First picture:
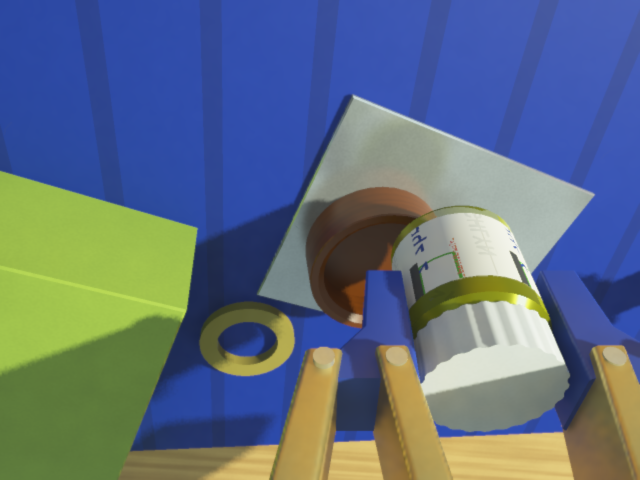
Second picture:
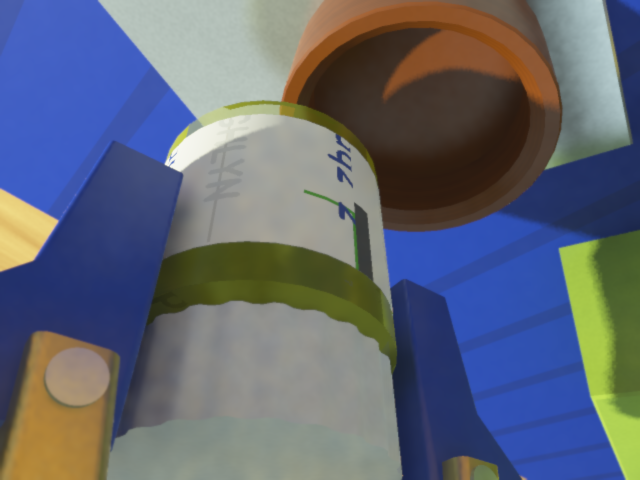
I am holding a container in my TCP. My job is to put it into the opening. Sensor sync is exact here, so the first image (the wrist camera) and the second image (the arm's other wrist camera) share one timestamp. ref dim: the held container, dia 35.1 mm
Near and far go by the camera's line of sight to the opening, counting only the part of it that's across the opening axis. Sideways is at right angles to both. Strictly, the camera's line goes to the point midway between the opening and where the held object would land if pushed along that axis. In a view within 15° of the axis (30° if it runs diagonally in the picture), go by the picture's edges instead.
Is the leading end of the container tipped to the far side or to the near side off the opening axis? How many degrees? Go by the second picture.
1° to the far side

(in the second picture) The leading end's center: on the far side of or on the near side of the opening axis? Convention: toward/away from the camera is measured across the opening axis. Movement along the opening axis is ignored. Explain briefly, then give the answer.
The second picture: leading end at (272, 182), opening at (413, 140)
The first picture: leading end at (450, 249), opening at (383, 276)
Let g be the gap along the axis, d the offset away from the second picture's camera, and s the offset to the right in the second picture
s ≈ -22.7 mm
In the second picture it looks 7.1 mm out along the axis: 0.61 g + 0.78 d + 0.16 s = 7.1
In the first picture it looks -1.3 mm out along the axis: 0.66 g - 0.74 d + 0.16 s = -1.3
Solving: g = 10.1 mm, d = 5.9 mm
=> far side

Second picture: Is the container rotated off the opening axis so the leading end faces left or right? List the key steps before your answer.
Leading end at (272, 182)
30 mm back along its center line: (260, 335)
If it were straight, that would be at (228, 334)
The difference has a component of 31.5 px right
At about 7.54 px/mm, that's 31.5 / 7.54 = 4.2 mm
Its rear end leans asin(4.2 / 30) = 8° that way, so its leading end points left
=> left
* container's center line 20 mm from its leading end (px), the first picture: (464, 299)
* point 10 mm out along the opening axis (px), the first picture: (390, 296)
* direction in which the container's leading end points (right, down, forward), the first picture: [0.00, -0.64, 0.77]
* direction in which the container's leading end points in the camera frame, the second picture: [-0.01, -0.74, 0.67]
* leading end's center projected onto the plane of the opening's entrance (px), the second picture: (283, 146)
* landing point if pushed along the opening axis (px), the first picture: (440, 230)
